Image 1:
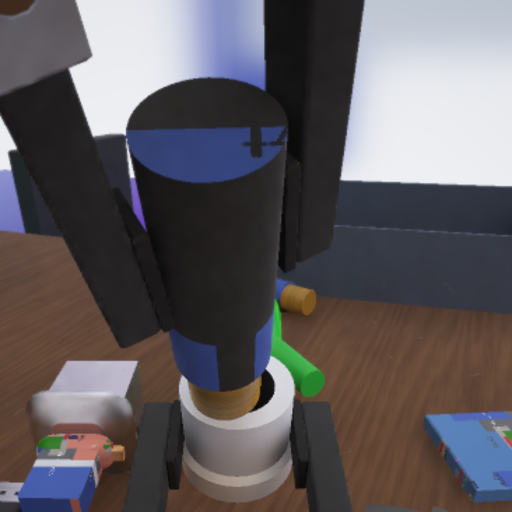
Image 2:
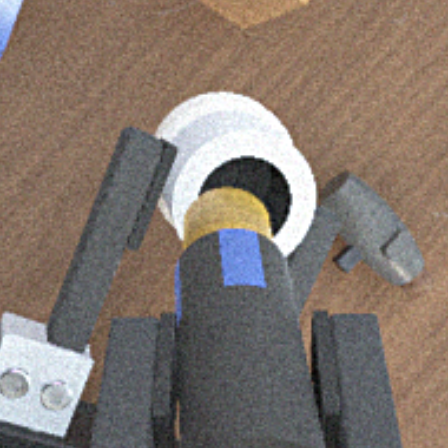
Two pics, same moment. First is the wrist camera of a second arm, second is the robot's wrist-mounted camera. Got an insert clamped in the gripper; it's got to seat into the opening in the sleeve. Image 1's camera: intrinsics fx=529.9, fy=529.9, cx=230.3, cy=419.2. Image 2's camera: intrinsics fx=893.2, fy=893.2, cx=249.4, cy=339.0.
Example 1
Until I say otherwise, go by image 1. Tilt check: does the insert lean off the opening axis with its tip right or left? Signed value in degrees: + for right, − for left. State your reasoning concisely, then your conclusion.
Tip at (225, 390)
50 mm back along its center line: (212, 206)
If it were straight, that would be at (218, 153)
The difference has a component of 5.7 px left
At about 7.07 px/mm, that's 5.7 / 7.07 = 0.8 mm
Its rear end leans asin(0.8 / 50) = 1° that way, so its tip points right
=> 1
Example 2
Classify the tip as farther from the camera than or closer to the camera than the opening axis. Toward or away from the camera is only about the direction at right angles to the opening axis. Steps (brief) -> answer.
Image 1: tip at (225, 390), opening at (236, 385)
Image 2: tip at (225, 223), opening at (245, 203)
Let g be the gap along the axis, d the offset away from image 1's camera, and s the offset to the right in image 1
s ≈ -2.6 mm
In image 1 it looks -1.1 mm out along the axis: 0.71 g + 0.7 d + 0.01 s = -1.1
In image 2 it looks 0.9 mm out along the axis: 0.37 g - 0.5 d + 0.78 s = 0.9
Solving: g = 2.5 mm, d = -4.0 mm
=> Closer
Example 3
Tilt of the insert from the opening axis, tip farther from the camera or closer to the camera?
Farther
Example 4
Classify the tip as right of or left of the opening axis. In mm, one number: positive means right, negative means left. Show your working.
Tip at (225, 390), opening at (236, 385)
Gap along the axis ≈ 2.5 mm
Pushed straight in, it lands at (225, 398)
Its miss has a component of 11.6 px left
Scale that way ≈ 4.44 px/mm
Offset = 11.6 / 4.44 = 2.6 mm
=> -2.6
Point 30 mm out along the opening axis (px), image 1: (236, 270)
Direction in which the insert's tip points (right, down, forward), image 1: [0.02, 0.45, 0.89]
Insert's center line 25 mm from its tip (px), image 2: (235, 310)
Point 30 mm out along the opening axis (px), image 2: (286, 265)
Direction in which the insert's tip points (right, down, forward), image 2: [-0.08, -0.64, 0.76]
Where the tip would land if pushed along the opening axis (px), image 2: (222, 219)
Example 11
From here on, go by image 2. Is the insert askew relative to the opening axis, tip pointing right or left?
Right
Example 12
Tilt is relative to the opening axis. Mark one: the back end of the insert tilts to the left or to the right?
left
